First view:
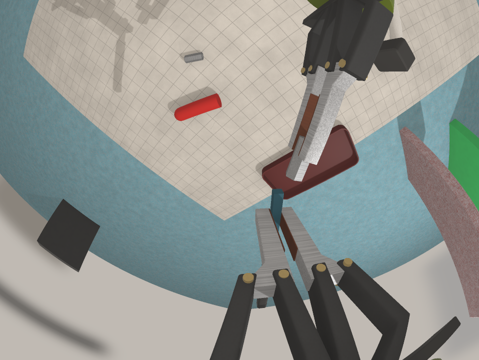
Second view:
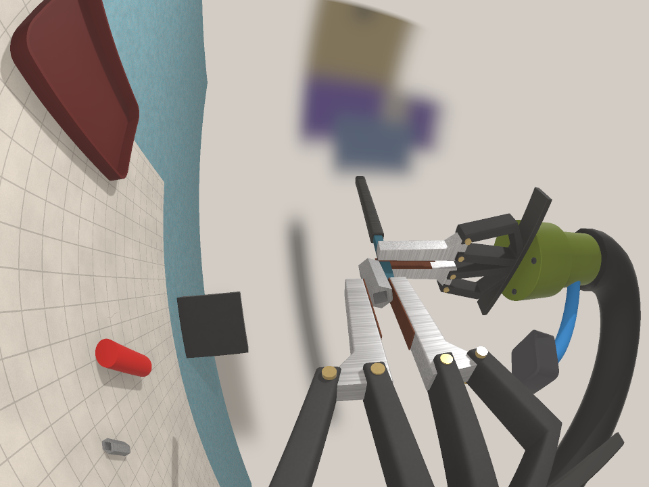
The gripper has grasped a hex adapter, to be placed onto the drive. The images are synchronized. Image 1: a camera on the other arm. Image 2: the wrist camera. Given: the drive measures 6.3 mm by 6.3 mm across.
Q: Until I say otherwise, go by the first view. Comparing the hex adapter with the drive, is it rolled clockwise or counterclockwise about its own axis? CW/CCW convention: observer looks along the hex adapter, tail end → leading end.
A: Counterclockwise

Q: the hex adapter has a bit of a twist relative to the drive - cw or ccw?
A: ccw

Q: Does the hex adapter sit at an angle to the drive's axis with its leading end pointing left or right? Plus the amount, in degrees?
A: Left, 15°

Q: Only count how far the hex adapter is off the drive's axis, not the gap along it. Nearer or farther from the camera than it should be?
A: farther

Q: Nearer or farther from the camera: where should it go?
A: nearer
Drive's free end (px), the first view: (277, 191)
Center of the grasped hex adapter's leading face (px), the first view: (293, 177)
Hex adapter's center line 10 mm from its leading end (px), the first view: (298, 164)
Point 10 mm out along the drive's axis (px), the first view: (279, 176)
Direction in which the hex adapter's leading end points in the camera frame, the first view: [-0.26, 0.87, 0.42]
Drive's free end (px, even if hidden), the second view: (389, 282)
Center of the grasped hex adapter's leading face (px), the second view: (369, 268)
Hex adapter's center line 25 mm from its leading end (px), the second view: (378, 293)
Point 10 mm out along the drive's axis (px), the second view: (392, 294)
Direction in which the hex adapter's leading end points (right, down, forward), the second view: [-0.04, -0.41, 0.91]
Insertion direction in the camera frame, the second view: [-0.01, -0.63, 0.77]
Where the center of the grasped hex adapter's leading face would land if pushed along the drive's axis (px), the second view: (368, 265)
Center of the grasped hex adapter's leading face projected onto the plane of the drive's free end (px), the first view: (293, 180)

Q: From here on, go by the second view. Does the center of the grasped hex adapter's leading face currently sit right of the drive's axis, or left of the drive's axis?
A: Left

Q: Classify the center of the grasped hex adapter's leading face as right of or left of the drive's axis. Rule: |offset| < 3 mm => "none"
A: Left

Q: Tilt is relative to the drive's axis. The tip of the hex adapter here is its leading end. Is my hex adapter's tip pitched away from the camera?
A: Yes.

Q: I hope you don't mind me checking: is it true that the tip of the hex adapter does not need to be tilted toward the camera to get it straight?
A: No
